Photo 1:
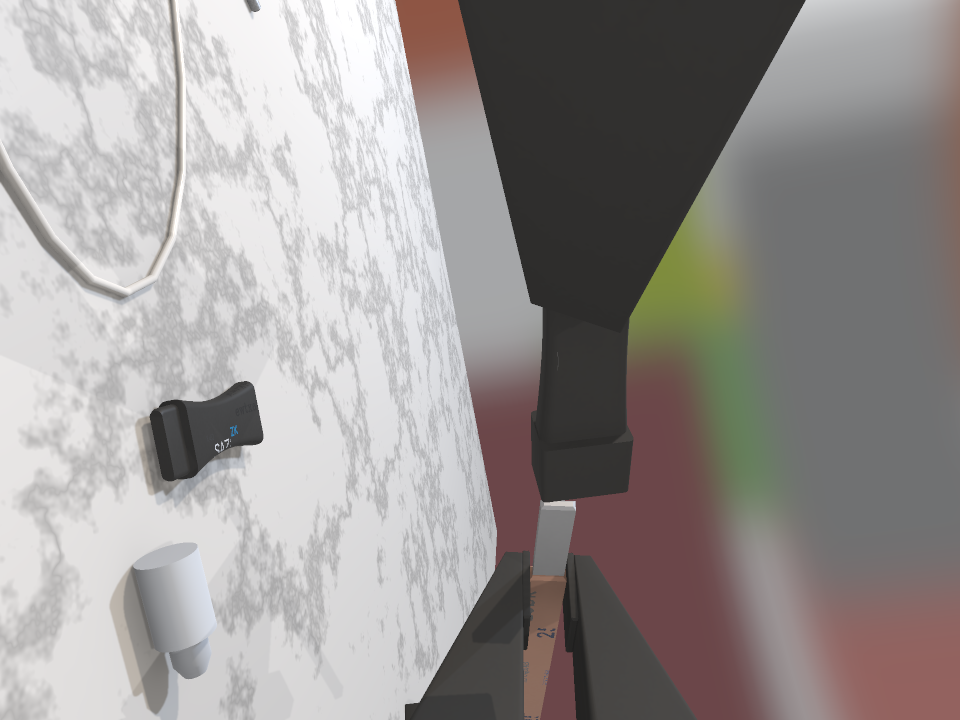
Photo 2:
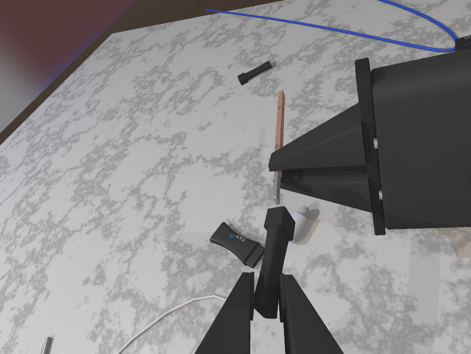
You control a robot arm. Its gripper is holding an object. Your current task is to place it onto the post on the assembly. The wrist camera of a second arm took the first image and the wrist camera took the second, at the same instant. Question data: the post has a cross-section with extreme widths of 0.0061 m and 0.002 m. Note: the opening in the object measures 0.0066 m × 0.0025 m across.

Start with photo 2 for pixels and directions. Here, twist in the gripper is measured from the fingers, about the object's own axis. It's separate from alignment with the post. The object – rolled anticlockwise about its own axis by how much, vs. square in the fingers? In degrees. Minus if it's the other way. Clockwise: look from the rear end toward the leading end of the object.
31

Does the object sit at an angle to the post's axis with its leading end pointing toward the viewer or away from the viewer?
Toward

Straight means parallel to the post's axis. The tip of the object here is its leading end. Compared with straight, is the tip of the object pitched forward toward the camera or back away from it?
The tip is pitched forward toward the camera.

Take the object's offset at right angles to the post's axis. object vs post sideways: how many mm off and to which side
3 mm, right

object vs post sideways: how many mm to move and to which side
3 mm, left

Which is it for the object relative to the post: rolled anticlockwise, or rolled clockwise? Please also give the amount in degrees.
9° anticlockwise

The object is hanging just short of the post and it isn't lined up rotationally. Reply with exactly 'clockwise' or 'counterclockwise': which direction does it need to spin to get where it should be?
clockwise

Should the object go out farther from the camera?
Yes

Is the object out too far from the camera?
No

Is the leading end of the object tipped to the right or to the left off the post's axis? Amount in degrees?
7° right

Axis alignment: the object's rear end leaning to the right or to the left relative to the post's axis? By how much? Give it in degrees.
7° left

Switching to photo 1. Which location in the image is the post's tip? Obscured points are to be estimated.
(558, 503)

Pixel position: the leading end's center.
(578, 477)

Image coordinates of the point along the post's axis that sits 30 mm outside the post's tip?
(577, 380)

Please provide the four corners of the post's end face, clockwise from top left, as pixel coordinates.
(543, 500), (572, 501), (573, 506), (543, 505)

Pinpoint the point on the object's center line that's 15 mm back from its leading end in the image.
(581, 402)

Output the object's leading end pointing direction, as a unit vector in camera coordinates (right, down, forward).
[0.05, 0.83, 0.56]

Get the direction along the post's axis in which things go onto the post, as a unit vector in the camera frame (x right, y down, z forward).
[-0.01, 0.74, 0.67]

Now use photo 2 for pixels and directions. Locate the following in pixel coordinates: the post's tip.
(276, 201)

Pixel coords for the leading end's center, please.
(281, 215)

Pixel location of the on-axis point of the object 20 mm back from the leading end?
(275, 250)

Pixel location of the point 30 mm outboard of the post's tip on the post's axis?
(273, 247)

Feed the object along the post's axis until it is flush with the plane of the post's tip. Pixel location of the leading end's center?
(282, 197)

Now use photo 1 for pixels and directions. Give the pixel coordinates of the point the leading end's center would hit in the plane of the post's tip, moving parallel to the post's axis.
(570, 522)
